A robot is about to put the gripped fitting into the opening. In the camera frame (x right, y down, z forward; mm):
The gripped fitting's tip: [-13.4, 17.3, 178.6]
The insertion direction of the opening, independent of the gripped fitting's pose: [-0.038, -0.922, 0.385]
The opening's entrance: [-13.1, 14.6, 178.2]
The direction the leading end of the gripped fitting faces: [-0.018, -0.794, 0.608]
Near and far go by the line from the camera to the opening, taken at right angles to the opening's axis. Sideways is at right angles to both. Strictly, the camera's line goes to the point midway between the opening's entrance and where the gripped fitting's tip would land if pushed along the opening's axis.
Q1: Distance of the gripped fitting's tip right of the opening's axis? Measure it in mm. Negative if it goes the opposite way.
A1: 0
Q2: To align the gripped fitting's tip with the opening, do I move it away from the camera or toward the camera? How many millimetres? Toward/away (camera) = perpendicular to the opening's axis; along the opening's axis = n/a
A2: toward, 1 mm
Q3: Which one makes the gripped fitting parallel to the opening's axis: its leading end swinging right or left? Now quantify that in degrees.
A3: left, 2 degrees
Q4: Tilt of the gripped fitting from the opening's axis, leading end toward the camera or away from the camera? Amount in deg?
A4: away, 15 degrees
